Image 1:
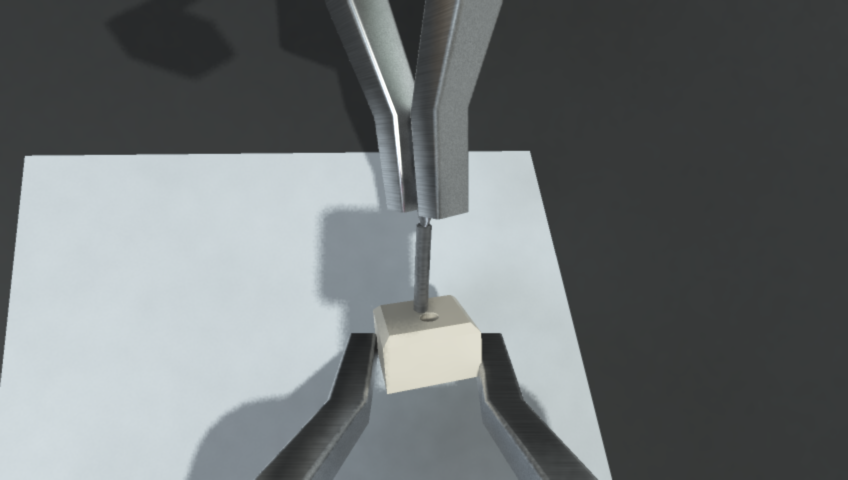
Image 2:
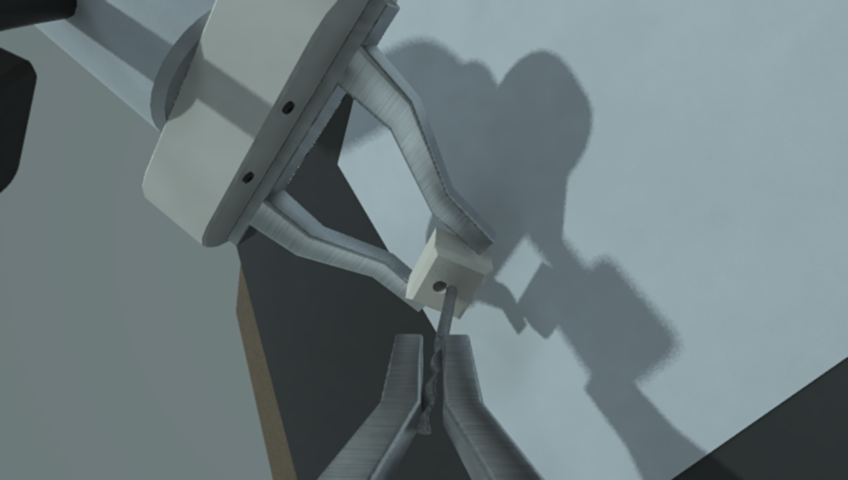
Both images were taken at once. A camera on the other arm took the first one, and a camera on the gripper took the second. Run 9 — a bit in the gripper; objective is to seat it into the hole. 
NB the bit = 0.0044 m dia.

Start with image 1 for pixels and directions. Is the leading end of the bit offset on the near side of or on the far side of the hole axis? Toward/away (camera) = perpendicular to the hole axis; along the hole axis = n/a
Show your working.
Image 1: leading end at (420, 310), hole at (429, 316)
Image 2: leading end at (452, 289), hole at (440, 287)
Let g be the gap along the axis, d the offset away from image 1's camera, and s the offset to the right in image 1
s ≈ -2.5 mm
In image 1 it looks 2.2 mm out along the axis: 0.89 g + 0.46 d + 0.01 s = 2.2
In image 2 it looks 4.8 mm across the axis (right is positive): 0.81 d - 0.58 s = 4.8
Solving: g = 0.4 mm, d = 4.1 mm
So: far side
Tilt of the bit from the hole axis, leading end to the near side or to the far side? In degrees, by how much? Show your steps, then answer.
If it were straight, the bit would be seen about 64° from end-on
It's seen about 58° from end-on
Its tail end leans 64 - 58 = 6° to the near side, so its leading end points to the far side
So: 6° to the far side
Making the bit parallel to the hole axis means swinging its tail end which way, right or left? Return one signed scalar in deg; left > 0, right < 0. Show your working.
Leading end at (420, 310)
20 mm back along its center line: (423, 250)
If it were straight, that would be at (416, 248)
The difference has a component of 6.3 px right
At about 3.41 px/mm, that's 6.3 / 3.41 = 1.8 mm
Its tail end leans asin(1.8 / 20) = 5° that way, so its leading end points left
So: 5
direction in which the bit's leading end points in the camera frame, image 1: [-0.04, 0.93, 0.38]
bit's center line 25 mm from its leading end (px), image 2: (442, 333)
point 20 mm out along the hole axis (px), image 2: (438, 321)
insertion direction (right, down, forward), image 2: [0.05, -0.50, 0.87]
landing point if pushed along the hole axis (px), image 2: (452, 288)
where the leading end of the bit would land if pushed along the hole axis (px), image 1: (420, 311)
